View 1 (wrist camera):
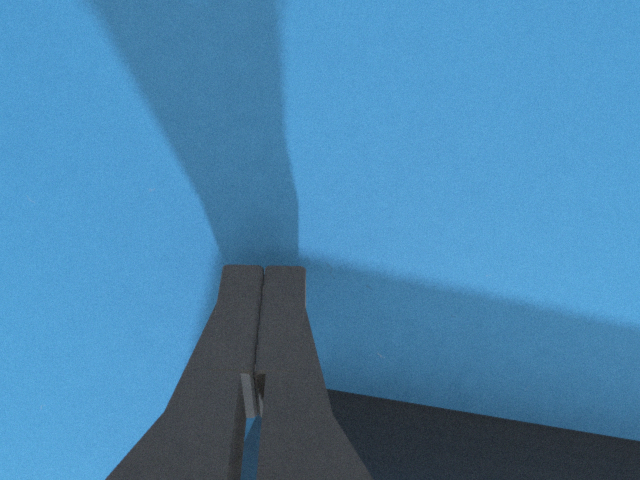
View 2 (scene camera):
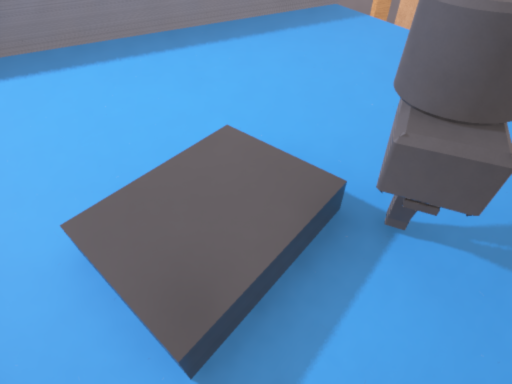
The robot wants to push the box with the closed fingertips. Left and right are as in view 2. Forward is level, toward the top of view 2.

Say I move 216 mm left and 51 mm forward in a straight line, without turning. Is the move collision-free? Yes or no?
No
